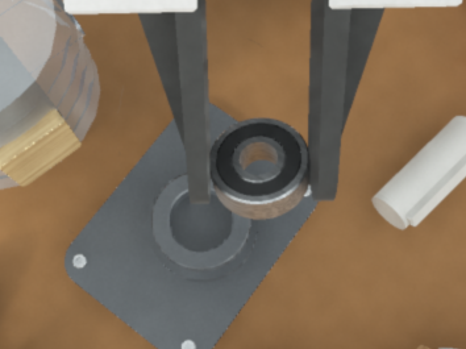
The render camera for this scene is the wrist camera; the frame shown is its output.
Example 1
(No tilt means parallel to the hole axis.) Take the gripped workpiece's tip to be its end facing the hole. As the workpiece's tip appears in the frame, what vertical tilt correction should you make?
Tip tilted up
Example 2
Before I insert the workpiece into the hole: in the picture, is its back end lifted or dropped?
Lifted
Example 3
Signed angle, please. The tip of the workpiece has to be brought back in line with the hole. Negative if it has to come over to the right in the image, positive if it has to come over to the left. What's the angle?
6.3°
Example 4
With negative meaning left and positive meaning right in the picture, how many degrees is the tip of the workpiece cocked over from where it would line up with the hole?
6.3°
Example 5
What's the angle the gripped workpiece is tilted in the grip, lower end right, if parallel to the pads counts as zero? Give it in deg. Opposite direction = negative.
6.0
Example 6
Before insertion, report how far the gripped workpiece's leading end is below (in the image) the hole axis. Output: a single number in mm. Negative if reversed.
7.0
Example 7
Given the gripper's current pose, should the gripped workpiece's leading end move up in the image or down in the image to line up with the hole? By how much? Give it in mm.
Up, 7.0 mm
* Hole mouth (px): [200, 218]
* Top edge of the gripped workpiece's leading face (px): [261, 135]
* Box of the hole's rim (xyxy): [169, 188, 232, 250]
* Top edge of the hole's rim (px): [201, 188]
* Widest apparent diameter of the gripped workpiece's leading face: 97 px
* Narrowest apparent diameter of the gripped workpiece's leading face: 83 px
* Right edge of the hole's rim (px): [232, 218]
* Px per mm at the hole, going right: 3.7
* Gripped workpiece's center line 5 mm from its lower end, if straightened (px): [262, 167]
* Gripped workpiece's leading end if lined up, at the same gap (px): [177, 135]
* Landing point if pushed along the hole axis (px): [253, 244]
